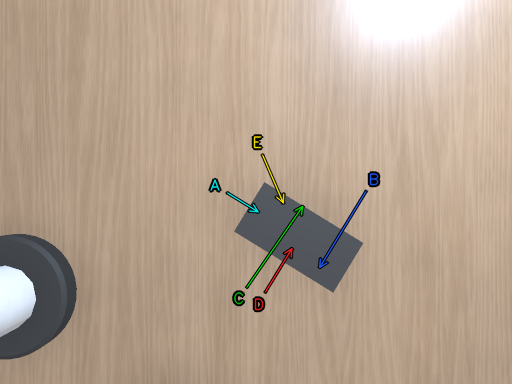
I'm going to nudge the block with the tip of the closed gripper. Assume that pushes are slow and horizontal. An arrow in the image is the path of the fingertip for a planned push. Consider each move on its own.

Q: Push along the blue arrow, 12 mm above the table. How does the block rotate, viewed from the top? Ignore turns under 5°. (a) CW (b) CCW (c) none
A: a

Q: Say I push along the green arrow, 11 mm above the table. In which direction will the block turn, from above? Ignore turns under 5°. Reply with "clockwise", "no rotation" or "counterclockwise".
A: clockwise
